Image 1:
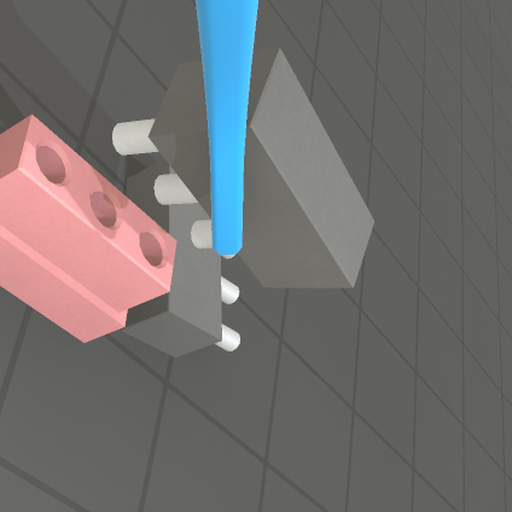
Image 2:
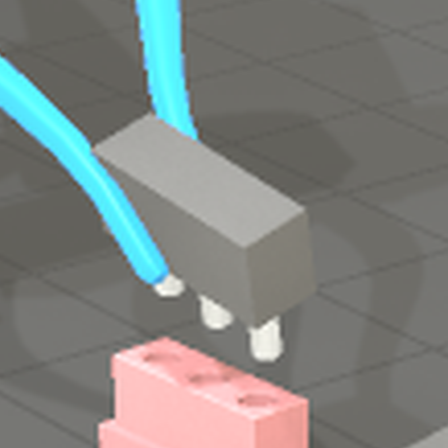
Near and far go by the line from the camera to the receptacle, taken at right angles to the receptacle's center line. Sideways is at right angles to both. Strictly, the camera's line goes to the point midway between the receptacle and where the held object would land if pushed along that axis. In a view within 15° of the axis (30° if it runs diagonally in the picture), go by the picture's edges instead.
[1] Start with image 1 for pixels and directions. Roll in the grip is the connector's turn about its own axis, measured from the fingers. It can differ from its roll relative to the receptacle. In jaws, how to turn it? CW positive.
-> +2.3°

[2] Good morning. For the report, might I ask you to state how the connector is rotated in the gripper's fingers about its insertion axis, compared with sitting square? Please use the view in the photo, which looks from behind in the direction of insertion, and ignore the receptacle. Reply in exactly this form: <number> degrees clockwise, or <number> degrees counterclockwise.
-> 2.3 degrees counterclockwise

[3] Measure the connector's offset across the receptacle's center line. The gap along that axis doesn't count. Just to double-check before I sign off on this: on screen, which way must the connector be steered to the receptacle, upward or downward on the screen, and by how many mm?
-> Upward, 2 mm

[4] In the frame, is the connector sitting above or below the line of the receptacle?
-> Below

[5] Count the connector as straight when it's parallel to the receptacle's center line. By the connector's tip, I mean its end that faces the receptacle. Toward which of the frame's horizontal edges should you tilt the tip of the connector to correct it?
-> Toward the bottom edge

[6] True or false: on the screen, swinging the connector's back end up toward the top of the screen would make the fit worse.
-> False

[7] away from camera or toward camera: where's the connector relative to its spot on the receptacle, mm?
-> away from camera, 2 mm

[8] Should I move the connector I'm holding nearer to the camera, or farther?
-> I should move it nearer.

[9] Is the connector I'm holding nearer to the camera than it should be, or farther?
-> It's farther than it should be.
